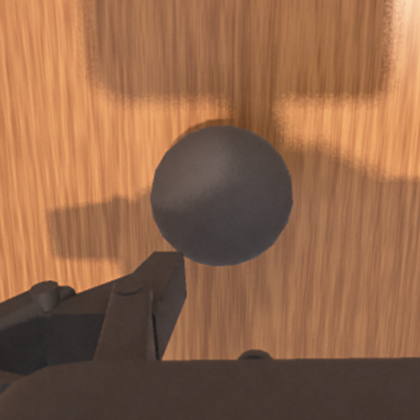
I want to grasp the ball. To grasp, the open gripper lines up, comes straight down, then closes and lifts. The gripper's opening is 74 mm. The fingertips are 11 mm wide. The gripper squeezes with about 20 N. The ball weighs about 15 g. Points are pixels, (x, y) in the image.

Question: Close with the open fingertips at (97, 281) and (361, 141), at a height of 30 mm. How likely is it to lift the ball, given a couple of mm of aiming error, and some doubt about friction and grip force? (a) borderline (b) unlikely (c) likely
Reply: a
